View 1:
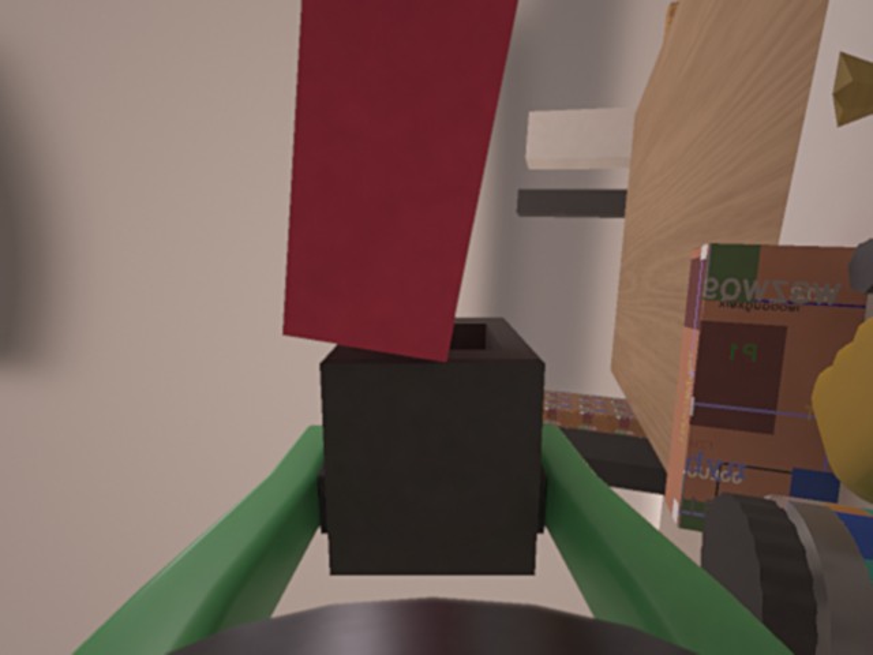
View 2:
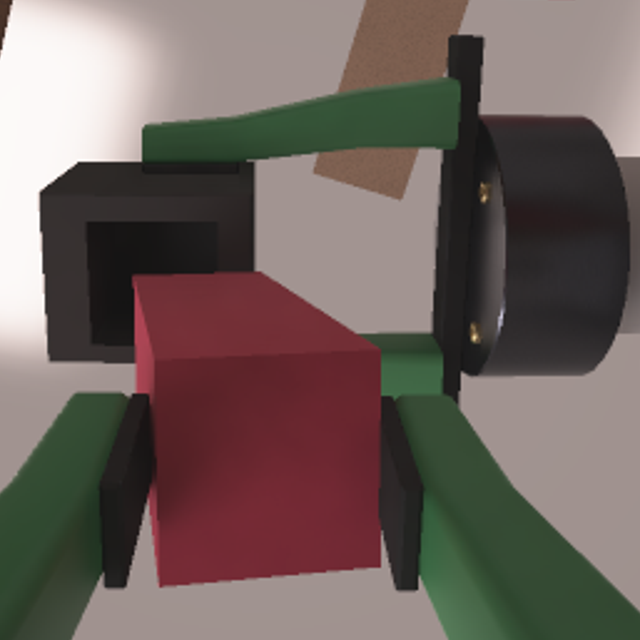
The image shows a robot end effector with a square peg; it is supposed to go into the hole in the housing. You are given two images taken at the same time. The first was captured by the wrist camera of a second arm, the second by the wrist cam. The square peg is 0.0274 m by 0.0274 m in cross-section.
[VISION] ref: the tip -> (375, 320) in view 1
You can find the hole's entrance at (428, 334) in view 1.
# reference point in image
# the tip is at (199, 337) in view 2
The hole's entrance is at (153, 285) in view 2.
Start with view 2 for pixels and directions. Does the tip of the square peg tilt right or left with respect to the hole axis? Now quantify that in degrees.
7 degrees left

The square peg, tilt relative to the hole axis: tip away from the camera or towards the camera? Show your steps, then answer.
Tip at (199, 337)
50 mm back along its center line: (232, 397)
If it were straight, that would be at (176, 450)
The difference has a component of 62.2 px towards the camera
At about 5.82 px/mm, that's 62.2 / 5.82 = 10.7 mm
Its tail end leans asin(10.7 / 50) = 12° that way, so its tip points away from the camera
Final answer: Away

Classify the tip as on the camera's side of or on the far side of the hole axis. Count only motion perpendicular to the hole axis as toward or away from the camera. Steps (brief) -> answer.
View 2: tip at (199, 337), hole at (153, 285)
View 1: tip at (375, 320), hole at (428, 334)
Let g be the gap along the axis, d the offset away from view 2's camera, and s the offset to the right in view 2
s ≈ 12.8 mm
In view 2 it looks 6.5 mm out along the axis: 0.32 g + 0.94 d - 0.1 s = 6.5
In view 1 it looks 2.8 mm out along the axis: 0.98 g + 0.06 d - 0.19 s = 2.8
Solving: g = 4.9 mm, d = 6.6 mm
Final answer: Far side

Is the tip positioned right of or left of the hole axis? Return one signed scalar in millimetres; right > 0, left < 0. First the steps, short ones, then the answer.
Tip at (199, 337), hole at (153, 285)
Gap along the axis ≈ 4.9 mm
Pushed straight in, it lands at (200, 329)
Its miss has a component of 58.5 px right
Scale that way ≈ 4.58 px/mm
Offset = 58.5 / 4.58 = 12.8 mm
Final answer: 12.8
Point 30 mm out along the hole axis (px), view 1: (428, 190)
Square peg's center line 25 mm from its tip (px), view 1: (393, 186)
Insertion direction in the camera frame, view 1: [0.00, 0.98, 0.19]
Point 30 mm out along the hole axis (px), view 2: (132, 333)
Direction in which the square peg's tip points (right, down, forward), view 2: [-0.17, -0.08, 0.98]
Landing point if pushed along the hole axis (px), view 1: (376, 345)
